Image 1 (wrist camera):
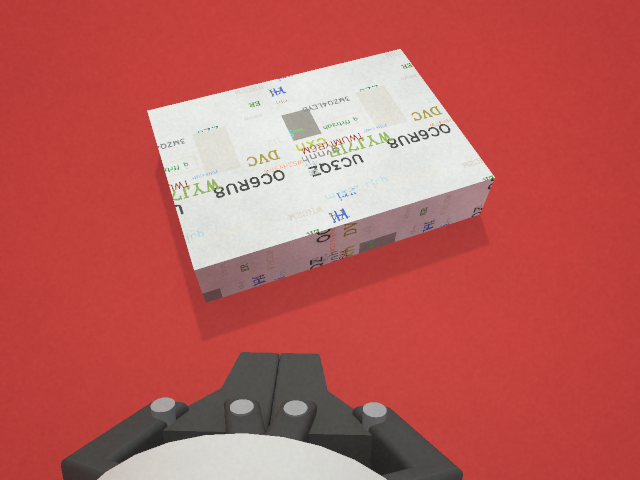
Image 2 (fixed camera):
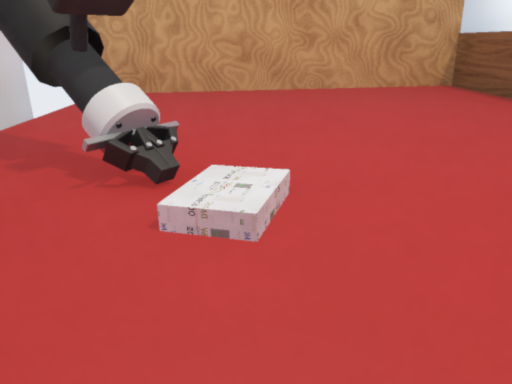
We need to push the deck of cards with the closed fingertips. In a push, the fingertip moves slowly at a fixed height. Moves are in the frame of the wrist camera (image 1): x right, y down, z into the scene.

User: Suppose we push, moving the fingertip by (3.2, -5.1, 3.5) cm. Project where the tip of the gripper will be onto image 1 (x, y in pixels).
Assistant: (393, 184)

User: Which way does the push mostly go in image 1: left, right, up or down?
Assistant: up

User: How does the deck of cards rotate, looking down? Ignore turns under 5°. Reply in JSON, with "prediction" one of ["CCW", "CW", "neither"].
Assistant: {"prediction": "CCW"}

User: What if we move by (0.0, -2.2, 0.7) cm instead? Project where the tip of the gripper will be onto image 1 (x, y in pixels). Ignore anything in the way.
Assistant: (282, 287)

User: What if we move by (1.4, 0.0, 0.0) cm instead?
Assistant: (339, 383)

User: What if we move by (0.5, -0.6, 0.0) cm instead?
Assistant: (302, 357)
